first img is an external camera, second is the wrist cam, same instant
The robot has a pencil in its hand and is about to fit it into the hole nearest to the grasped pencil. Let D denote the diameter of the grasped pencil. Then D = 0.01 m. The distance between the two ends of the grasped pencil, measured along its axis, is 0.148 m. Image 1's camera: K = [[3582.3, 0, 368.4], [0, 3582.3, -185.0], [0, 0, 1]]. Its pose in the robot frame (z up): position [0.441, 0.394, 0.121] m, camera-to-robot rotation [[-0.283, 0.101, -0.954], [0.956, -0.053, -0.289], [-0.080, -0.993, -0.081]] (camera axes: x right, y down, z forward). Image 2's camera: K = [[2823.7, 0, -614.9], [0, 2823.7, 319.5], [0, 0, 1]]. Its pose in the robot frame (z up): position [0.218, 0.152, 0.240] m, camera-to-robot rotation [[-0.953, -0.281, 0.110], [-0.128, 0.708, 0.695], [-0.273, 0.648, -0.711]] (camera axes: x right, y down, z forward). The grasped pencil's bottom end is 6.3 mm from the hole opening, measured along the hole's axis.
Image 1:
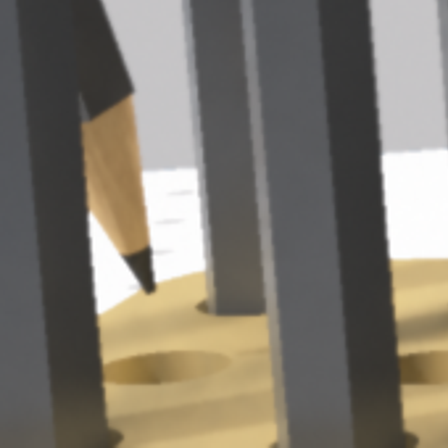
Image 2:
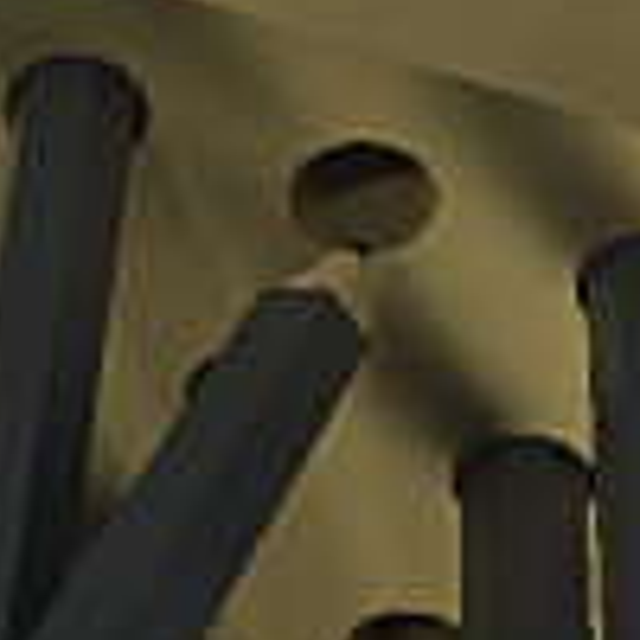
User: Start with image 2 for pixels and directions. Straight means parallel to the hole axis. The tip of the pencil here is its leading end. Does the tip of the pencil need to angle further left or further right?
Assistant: Further left

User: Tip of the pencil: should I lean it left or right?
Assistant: Left.

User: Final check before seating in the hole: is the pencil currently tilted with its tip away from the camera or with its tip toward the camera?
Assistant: It is tilted with its tip 14° away from the camera.

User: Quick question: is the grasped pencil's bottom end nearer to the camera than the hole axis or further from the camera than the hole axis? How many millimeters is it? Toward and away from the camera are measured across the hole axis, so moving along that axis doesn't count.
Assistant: 0 mm
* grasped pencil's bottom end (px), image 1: (151, 291)
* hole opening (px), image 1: (162, 367)
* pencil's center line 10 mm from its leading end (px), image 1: (111, 184)
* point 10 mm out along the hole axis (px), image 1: (152, 247)
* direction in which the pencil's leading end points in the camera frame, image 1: [0.31, 0.90, 0.30]
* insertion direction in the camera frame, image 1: [0.08, 0.99, 0.08]
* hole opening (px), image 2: (362, 199)
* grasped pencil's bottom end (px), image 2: (360, 245)
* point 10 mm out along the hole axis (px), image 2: (358, 279)
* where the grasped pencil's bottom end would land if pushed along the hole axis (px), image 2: (362, 195)
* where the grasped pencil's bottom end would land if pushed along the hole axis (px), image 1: (157, 367)
